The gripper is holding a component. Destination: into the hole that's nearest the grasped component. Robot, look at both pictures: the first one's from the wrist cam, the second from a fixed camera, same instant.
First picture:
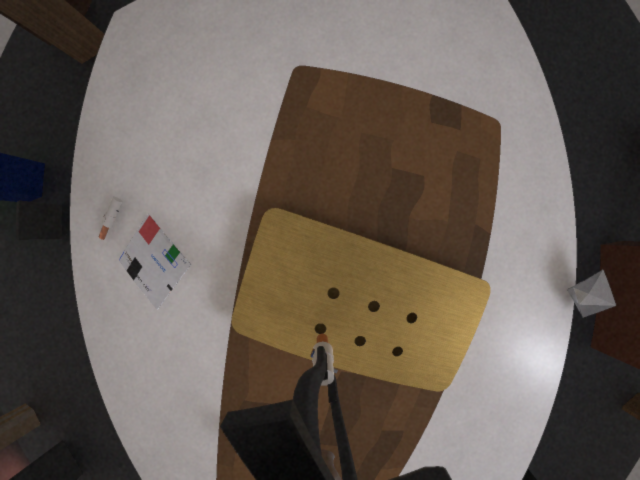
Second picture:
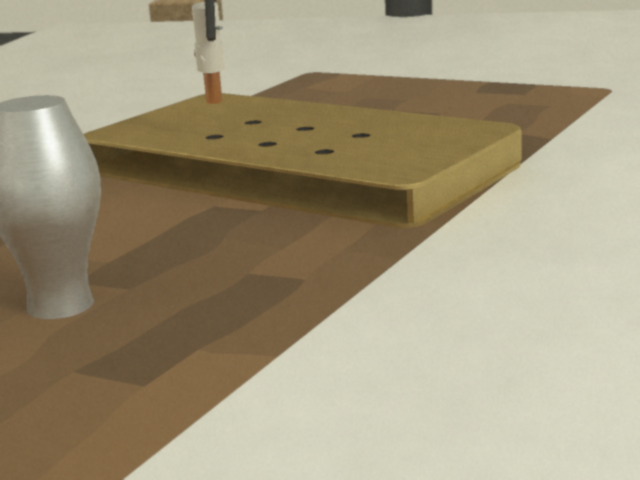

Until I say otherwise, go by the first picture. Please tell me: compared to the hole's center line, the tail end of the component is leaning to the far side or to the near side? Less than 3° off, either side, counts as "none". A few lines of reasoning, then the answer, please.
If it were straight, the component would be seen about 22° from end-on
It's seen about 29° from end-on
Its tail end leans 29 - 22 = 7° to the far side, so its leading end points to the near side
=> far side

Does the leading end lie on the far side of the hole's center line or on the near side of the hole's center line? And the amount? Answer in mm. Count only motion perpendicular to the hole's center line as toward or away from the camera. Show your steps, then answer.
The first picture: leading end at (322, 338), hole at (320, 328)
The second picture: leading end at (214, 101), hole at (214, 137)
Let g be the gap along the axis, d the offset away from the first picture's camera, and s the offset to the right in the first picture
s ≈ 2.2 mm
In the first picture it looks 6.9 mm out along the axis: 0.34 g + 0.94 d - 0.01 s = 6.9
In the second picture it looks 17.6 mm out along the axis: 0.97 g - 0.22 d - 0.12 s = 17.6
Solving: g = 18.6 mm, d = 0.6 mm
=> far side, 0.6 mm

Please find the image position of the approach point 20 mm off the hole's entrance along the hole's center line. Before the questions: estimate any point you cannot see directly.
(319, 337)

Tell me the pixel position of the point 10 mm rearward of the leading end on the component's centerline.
(322, 345)

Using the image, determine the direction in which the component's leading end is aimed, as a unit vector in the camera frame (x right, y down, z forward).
[-0.01, -0.14, 0.99]

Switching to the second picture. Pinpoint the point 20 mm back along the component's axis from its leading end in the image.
(210, 62)

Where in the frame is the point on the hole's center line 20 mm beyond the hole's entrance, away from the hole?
(210, 98)

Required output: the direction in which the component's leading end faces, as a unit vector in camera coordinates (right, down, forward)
[0.05, 0.88, 0.47]

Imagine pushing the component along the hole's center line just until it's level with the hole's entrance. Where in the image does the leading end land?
(217, 137)

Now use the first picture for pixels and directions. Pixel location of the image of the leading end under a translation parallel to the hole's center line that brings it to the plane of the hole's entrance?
(323, 329)
